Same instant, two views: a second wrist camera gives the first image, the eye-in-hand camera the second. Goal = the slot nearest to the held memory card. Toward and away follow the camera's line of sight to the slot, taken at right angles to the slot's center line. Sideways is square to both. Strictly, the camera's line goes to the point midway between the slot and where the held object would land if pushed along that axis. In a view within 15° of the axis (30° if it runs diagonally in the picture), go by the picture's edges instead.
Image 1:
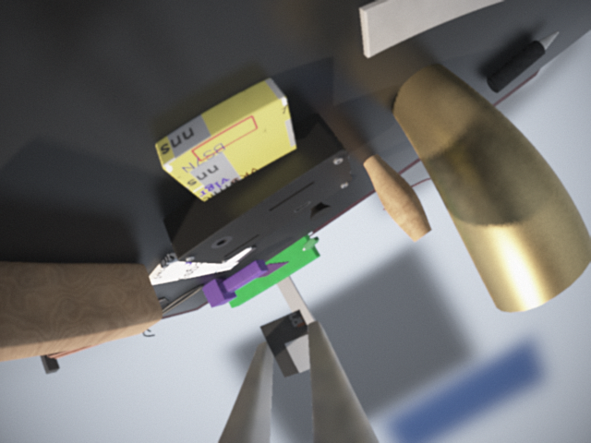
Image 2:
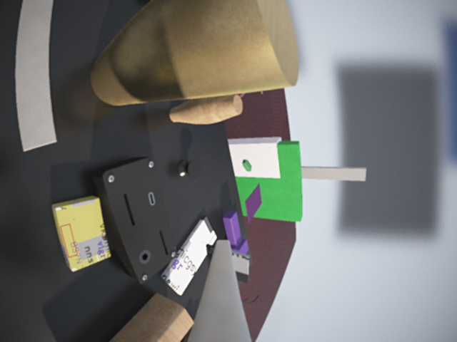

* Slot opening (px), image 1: (241, 246)
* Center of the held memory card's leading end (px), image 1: (279, 318)
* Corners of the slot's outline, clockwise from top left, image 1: (223, 256), (257, 234), (259, 235), (225, 257)
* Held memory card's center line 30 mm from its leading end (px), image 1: (303, 367)
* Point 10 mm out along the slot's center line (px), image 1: (249, 261)
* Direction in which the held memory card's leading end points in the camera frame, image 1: [-0.43, -0.87, 0.26]
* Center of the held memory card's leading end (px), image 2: (207, 257)
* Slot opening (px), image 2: (163, 243)
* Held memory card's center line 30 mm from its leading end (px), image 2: (246, 269)
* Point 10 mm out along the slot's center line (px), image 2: (172, 246)
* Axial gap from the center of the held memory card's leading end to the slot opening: 45 mm
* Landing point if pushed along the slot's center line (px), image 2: (163, 243)
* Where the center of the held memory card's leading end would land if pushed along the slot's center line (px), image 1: (240, 246)

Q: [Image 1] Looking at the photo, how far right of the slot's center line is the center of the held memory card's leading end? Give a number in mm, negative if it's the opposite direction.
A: 0

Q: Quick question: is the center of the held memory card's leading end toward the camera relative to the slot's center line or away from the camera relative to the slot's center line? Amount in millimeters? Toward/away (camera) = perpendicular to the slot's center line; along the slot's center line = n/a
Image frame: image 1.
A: 0 mm

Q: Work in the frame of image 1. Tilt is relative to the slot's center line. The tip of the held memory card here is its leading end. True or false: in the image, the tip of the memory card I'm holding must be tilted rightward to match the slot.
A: False

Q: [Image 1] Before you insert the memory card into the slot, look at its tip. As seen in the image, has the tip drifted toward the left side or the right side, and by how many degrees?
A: The right side, 4 degrees

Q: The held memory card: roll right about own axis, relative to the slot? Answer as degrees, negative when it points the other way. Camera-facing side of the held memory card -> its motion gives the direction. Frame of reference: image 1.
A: 1

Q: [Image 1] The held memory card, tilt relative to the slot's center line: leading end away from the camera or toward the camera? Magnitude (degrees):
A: Toward, 2°
